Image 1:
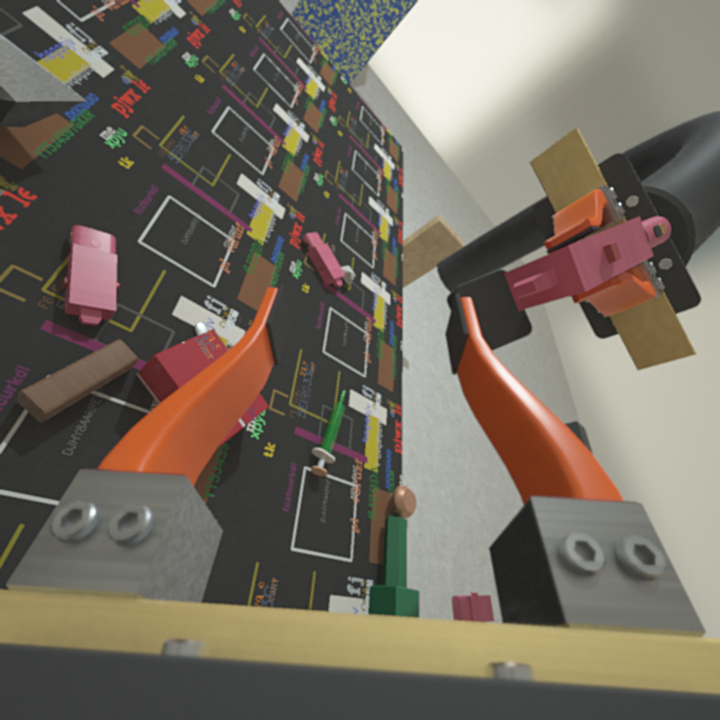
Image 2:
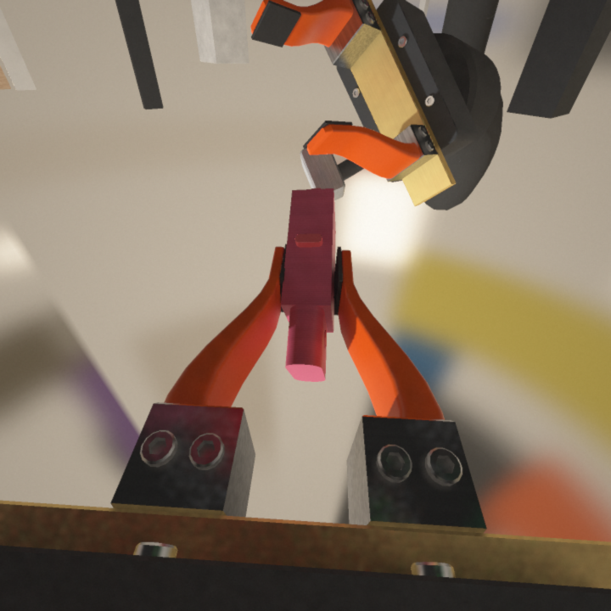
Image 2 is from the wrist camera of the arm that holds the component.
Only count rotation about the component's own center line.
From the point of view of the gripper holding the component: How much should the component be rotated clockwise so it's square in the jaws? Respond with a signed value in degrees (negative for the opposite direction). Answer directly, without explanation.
7
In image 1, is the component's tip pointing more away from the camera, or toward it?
Toward
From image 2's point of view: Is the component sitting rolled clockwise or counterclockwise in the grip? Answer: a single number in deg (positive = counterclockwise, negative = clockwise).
7
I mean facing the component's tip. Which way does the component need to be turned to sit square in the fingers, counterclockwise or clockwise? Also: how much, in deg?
Counterclockwise, 7°
